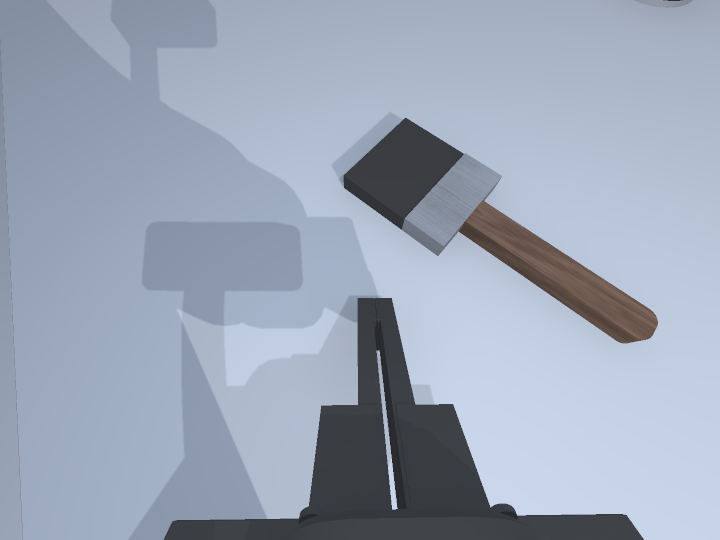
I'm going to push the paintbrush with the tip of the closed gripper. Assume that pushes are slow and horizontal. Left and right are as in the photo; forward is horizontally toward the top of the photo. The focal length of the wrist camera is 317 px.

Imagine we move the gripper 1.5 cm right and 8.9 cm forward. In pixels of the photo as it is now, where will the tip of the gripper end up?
(397, 169)

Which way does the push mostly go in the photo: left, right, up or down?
up

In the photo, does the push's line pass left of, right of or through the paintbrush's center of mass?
Left of it

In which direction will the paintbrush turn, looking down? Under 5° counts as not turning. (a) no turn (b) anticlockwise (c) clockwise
c
